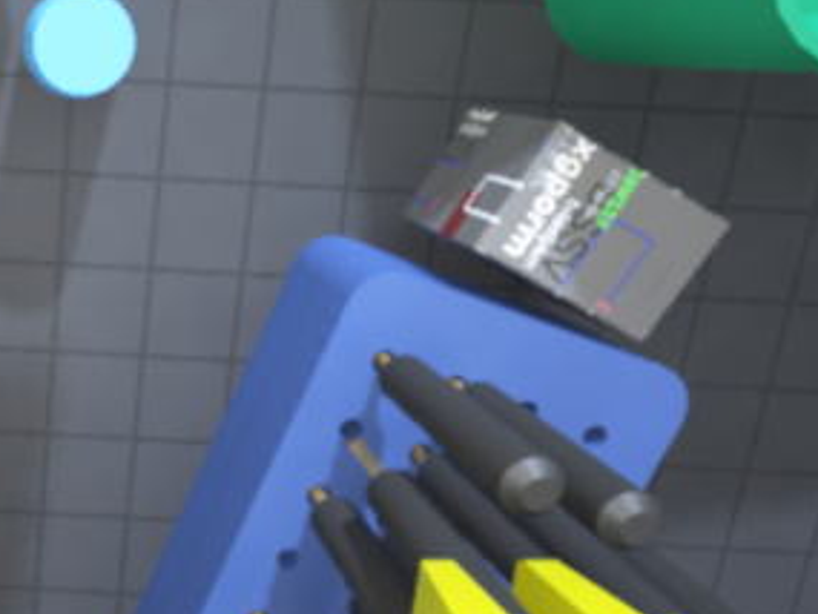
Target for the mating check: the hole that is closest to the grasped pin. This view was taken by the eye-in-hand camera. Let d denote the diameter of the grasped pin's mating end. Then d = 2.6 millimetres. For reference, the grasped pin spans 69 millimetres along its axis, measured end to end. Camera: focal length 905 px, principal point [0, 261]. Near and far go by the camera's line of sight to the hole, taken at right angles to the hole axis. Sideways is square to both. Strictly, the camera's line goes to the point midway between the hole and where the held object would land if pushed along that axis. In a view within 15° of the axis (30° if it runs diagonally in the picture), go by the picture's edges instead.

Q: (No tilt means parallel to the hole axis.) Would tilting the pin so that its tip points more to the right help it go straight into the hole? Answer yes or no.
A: no
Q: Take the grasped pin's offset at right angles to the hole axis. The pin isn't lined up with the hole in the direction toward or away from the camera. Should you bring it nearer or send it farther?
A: Nearer
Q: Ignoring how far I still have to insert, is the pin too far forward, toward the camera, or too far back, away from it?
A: It's too far back.
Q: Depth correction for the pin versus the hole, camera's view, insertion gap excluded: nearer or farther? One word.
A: nearer
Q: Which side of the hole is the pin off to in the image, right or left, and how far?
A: Left, 1.0 mm
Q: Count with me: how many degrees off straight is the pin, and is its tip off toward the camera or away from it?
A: 3 degrees, away from the camera.
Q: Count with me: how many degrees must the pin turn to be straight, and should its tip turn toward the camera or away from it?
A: 3 degrees, toward the camera.
